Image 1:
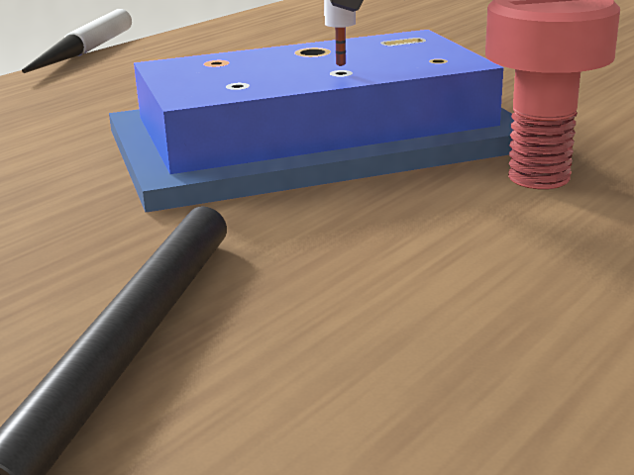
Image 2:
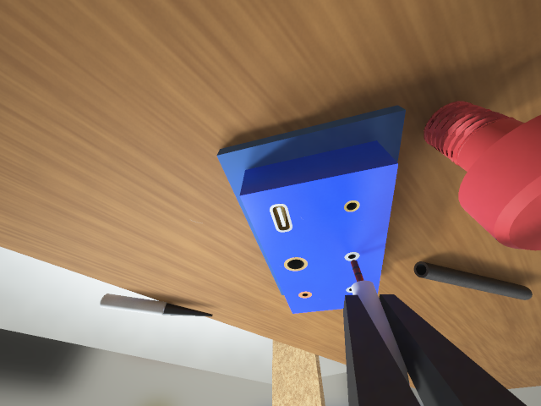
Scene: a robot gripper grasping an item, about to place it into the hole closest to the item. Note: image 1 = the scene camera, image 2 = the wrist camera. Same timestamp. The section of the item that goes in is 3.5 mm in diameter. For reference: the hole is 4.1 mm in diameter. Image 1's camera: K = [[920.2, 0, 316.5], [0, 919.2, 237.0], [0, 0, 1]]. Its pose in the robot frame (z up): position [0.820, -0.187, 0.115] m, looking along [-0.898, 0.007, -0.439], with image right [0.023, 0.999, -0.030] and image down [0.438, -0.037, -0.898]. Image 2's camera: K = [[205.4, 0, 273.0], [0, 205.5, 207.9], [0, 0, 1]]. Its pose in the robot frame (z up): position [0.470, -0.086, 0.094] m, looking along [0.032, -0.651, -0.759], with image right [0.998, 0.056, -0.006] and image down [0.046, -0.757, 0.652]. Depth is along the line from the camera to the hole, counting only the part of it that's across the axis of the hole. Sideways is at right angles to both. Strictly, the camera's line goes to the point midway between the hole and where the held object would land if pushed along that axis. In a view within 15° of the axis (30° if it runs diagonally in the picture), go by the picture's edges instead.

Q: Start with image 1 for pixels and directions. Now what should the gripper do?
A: It's lined up and straight, so guide it straight in.
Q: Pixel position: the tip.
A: [340, 65]
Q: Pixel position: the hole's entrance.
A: [341, 73]
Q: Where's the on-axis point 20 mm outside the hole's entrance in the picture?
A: [340, 14]
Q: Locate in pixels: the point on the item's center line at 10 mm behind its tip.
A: [340, 35]
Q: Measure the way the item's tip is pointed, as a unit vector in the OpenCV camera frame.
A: [0.03, 0.90, 0.44]
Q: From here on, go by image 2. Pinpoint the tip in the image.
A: [353, 261]
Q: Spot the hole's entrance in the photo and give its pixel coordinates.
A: [352, 256]
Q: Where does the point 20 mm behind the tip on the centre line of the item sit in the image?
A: [366, 298]
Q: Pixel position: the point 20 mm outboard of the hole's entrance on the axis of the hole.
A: [364, 292]
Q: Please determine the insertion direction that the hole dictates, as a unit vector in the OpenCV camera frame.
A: [0.01, -0.65, 0.76]
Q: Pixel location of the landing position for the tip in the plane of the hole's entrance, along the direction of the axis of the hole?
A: [352, 256]
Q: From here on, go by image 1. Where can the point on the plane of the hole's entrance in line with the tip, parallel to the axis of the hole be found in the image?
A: [341, 73]
